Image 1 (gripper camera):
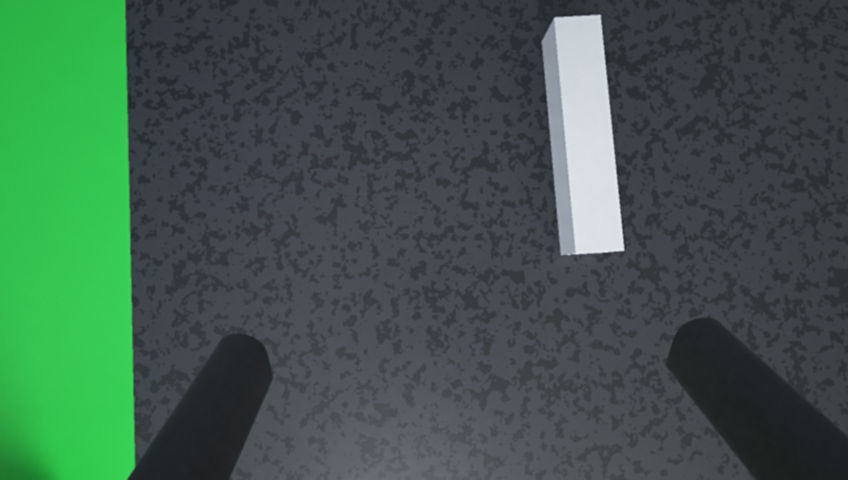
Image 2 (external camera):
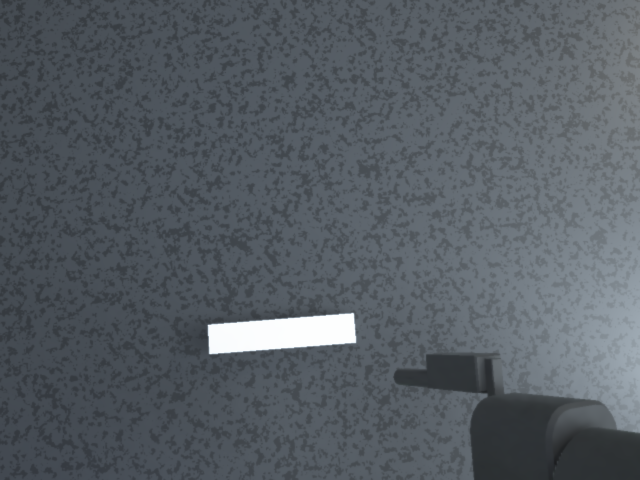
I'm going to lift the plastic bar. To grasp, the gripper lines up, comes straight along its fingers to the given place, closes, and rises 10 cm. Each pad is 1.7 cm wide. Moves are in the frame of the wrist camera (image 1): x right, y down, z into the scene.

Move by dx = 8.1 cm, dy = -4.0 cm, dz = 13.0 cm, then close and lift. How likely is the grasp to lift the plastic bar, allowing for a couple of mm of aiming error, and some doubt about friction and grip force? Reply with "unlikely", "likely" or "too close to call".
likely
